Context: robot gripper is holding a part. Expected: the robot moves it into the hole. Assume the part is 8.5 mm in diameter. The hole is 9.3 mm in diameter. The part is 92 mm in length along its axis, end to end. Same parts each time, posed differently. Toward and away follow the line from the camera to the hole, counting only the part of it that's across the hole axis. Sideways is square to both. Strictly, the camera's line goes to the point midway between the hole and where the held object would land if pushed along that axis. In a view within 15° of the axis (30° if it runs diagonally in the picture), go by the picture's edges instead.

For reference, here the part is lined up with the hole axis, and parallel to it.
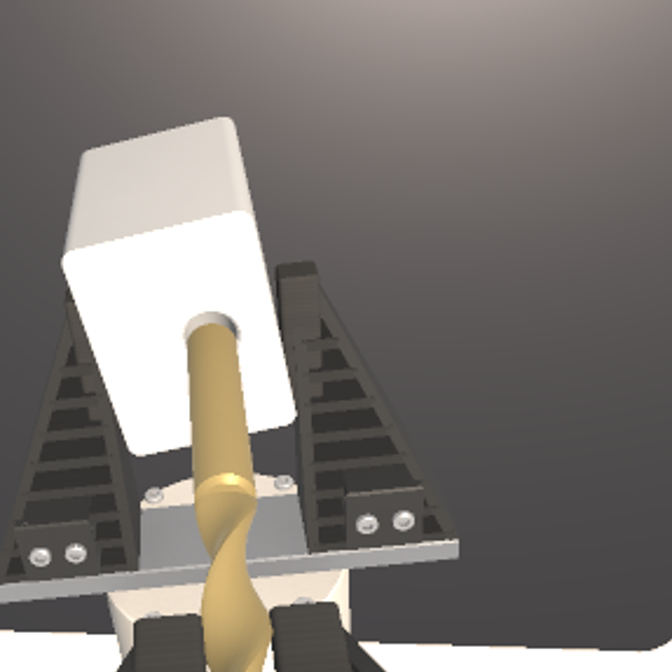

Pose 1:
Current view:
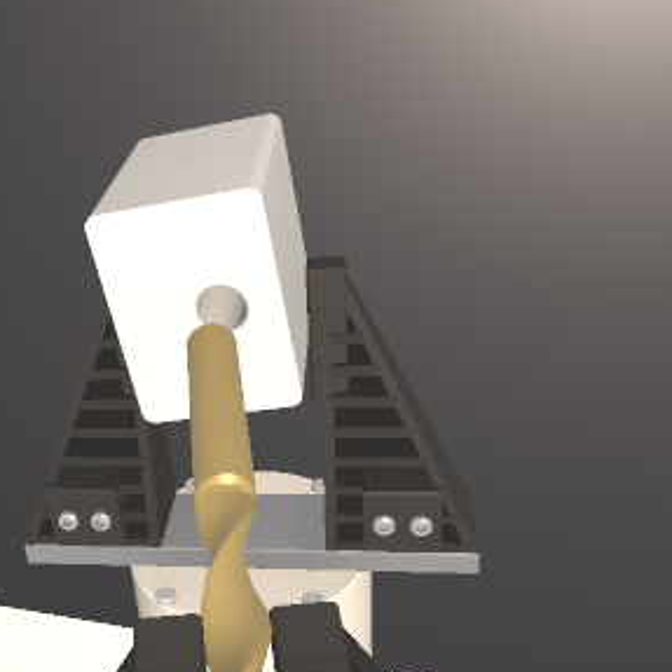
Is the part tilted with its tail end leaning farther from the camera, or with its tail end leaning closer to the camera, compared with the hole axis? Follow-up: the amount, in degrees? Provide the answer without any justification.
0°

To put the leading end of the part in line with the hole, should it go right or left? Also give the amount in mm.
Right, 0.2 mm

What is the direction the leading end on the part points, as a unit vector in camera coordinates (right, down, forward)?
[-0.03, -0.59, 0.81]

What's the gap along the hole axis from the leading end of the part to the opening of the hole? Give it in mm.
11.7 mm

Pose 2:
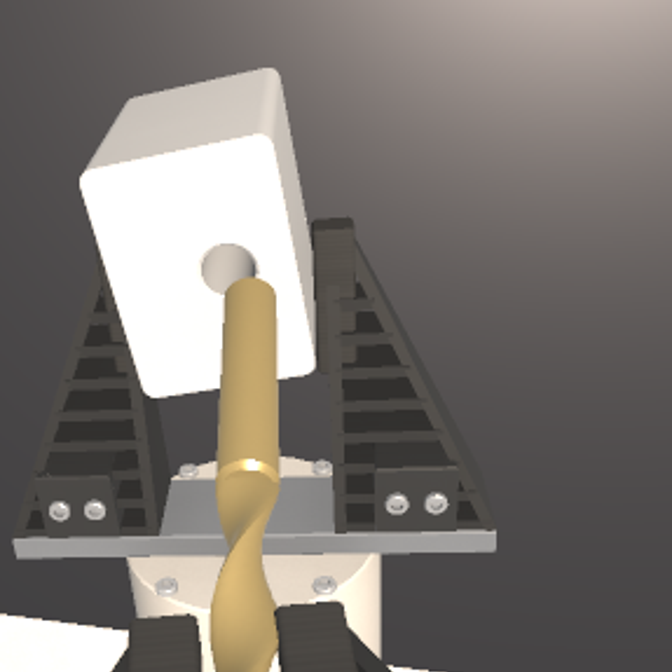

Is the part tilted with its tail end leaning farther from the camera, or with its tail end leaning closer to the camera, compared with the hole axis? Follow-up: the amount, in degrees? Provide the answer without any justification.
Farther, 12°

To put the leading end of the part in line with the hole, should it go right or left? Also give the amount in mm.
Left, 4.2 mm

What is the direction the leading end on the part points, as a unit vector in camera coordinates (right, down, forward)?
[0.05, -0.71, 0.70]

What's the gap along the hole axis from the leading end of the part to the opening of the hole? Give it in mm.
5.1 mm

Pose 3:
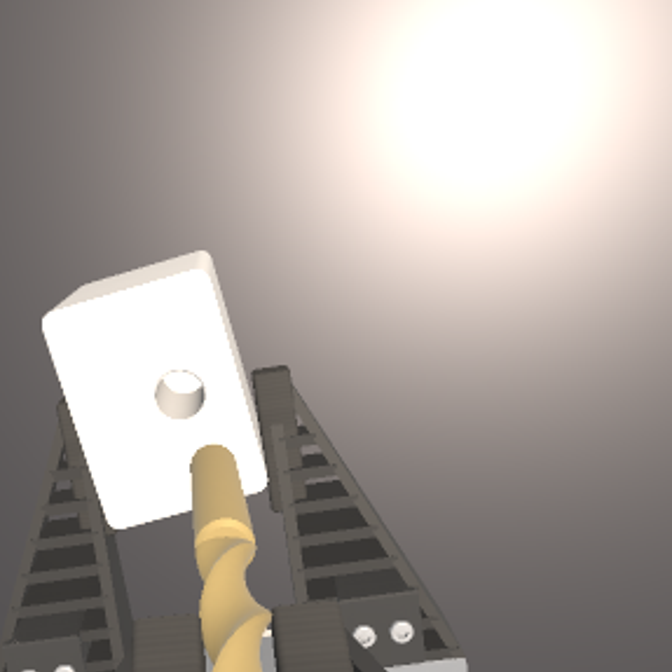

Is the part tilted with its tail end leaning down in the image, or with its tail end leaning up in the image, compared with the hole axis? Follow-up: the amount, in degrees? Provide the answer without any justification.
Up, 1°

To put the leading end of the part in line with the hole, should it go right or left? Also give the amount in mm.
Left, 6.3 mm

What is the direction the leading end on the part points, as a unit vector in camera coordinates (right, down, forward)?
[-0.02, -0.24, 0.97]

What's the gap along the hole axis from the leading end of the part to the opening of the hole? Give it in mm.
Can't tell exactly from nearly end-on: about 0 to 12 mm. A look from the side would settle it.

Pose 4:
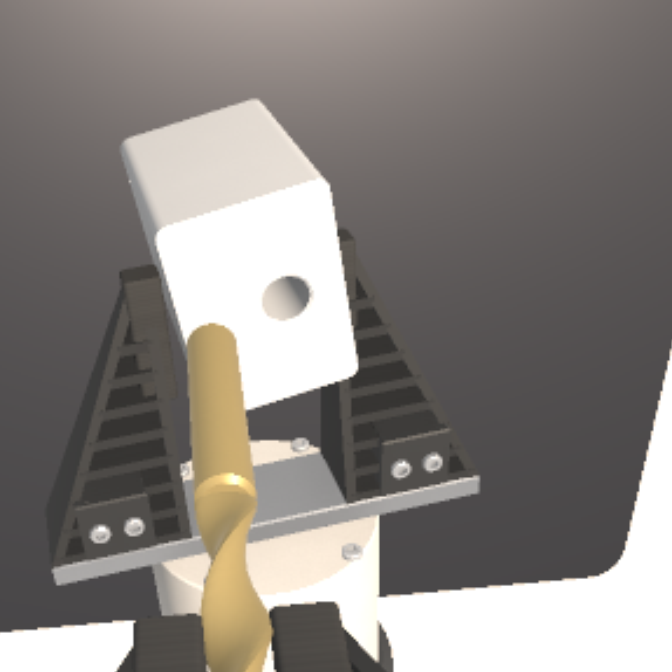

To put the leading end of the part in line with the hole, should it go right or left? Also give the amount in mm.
Right, 15.3 mm

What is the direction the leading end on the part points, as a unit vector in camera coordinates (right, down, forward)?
[-0.03, -0.59, 0.81]

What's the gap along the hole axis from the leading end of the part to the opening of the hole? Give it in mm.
13.8 mm
